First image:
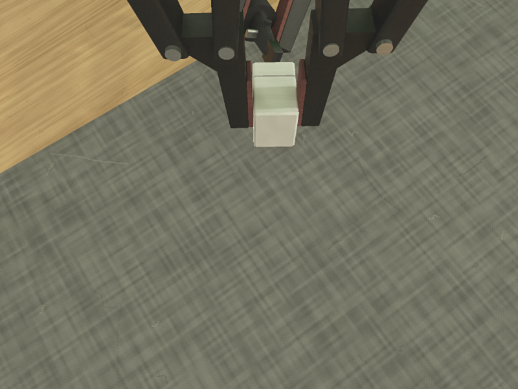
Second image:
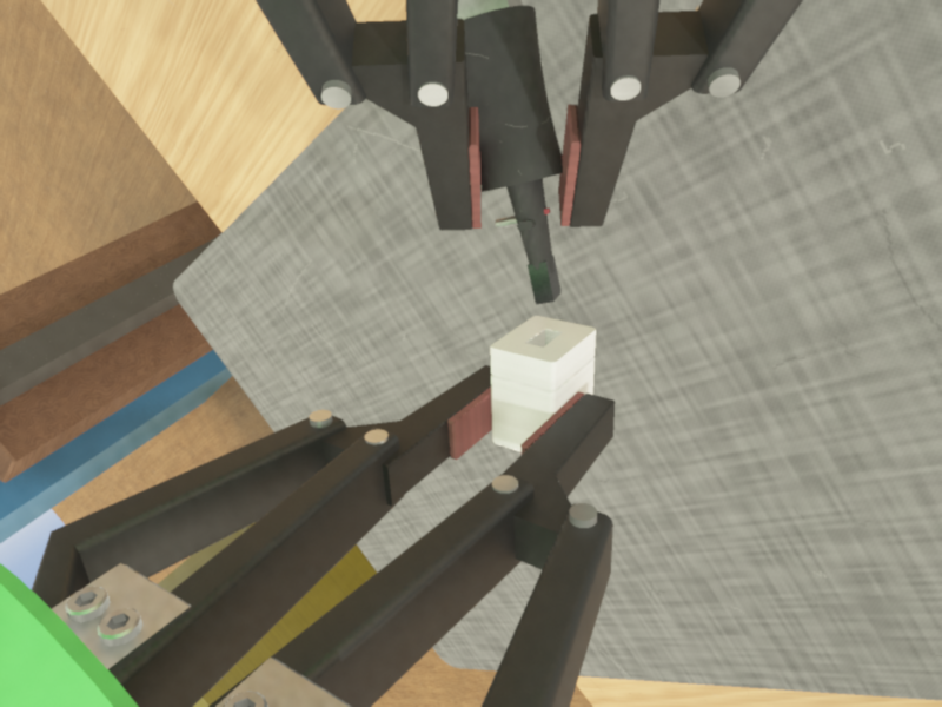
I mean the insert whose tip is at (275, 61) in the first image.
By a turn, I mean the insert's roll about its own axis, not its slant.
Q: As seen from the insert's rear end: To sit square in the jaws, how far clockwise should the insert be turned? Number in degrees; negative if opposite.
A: -16
